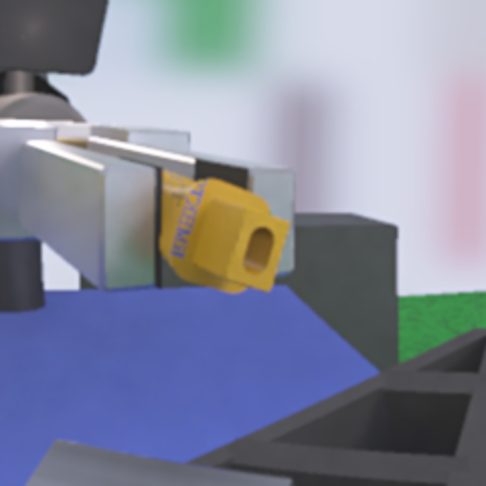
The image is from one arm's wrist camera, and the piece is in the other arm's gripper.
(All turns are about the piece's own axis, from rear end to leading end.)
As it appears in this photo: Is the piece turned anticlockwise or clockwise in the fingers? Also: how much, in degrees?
18.8 degrees clockwise
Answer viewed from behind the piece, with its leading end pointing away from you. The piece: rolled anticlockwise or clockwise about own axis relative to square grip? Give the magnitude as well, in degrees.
18.8 degrees anticlockwise
